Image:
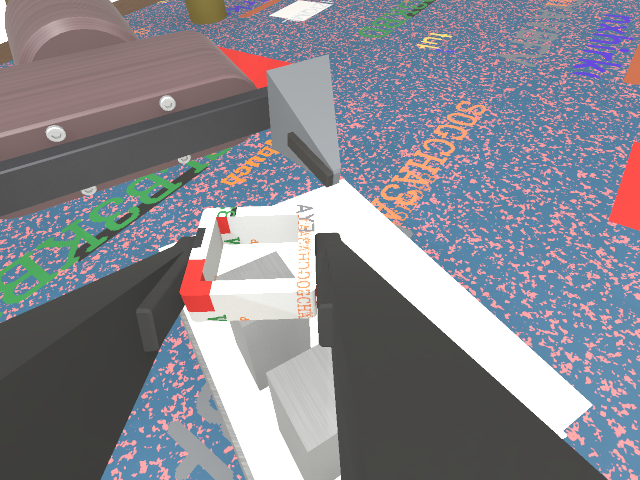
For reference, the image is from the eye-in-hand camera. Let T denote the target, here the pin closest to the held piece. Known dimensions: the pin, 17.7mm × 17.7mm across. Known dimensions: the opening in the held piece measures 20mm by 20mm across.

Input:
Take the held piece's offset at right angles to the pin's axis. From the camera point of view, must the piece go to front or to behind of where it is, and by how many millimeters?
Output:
To behind, 1.1 mm
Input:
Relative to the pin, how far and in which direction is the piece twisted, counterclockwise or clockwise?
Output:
It's twisted 29° clockwise.
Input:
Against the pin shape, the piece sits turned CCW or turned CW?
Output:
CW
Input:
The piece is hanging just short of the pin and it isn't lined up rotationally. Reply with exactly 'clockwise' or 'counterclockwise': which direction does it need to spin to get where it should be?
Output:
counterclockwise
